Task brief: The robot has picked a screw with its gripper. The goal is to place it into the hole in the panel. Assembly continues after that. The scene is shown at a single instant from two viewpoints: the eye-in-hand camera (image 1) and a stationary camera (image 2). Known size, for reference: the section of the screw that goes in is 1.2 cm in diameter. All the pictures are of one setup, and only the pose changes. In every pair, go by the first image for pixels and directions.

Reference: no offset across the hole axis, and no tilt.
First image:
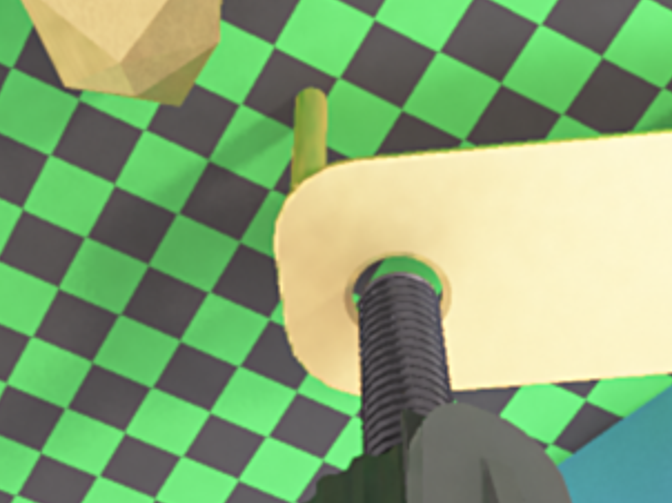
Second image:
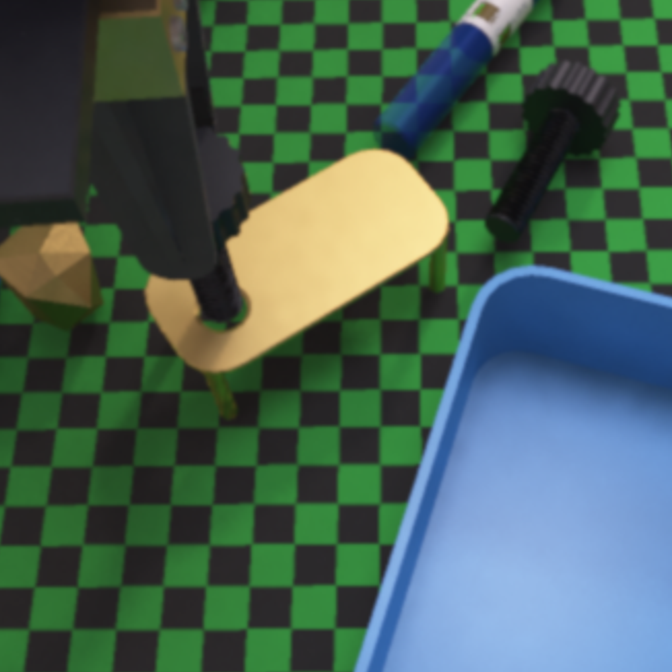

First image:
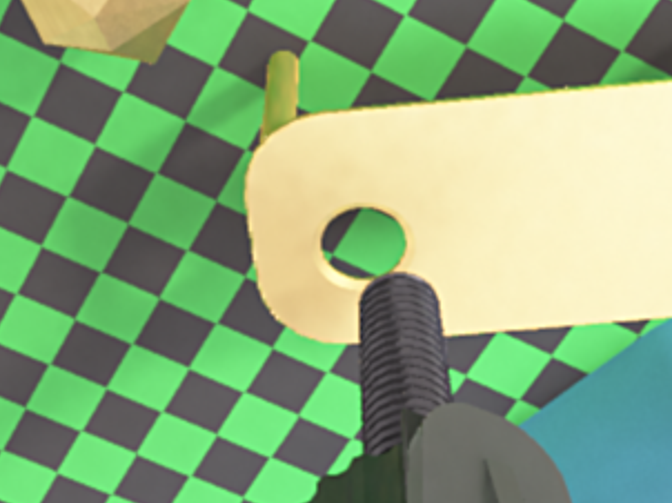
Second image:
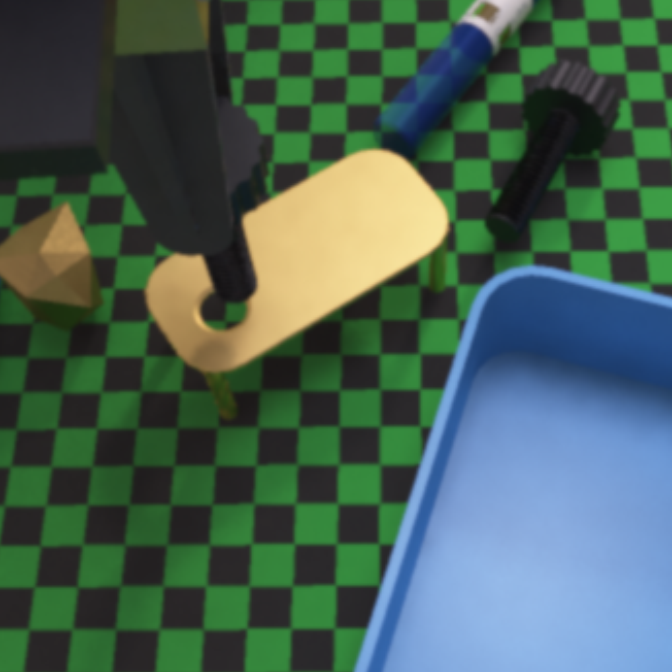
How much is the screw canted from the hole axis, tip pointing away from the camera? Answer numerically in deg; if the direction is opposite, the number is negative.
0

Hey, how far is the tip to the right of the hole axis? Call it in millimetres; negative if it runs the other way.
+4.6
